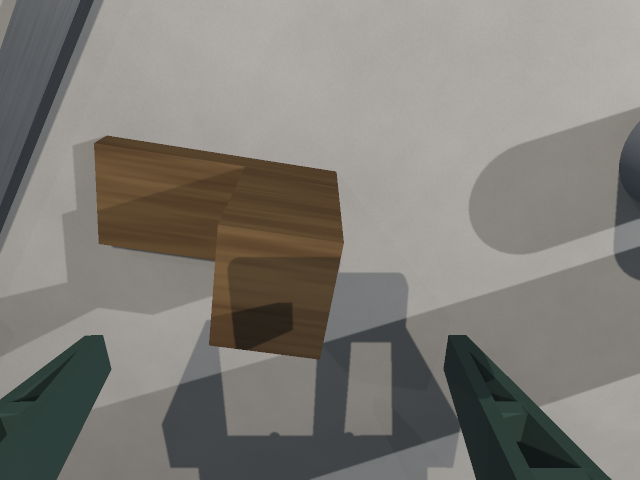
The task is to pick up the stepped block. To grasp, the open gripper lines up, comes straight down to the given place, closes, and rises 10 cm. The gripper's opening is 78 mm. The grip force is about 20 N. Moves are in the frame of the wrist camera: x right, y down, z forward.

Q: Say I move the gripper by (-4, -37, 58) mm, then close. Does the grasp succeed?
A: Yes.

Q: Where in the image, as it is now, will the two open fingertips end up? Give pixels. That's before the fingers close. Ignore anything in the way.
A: (170, 207) and (391, 207)
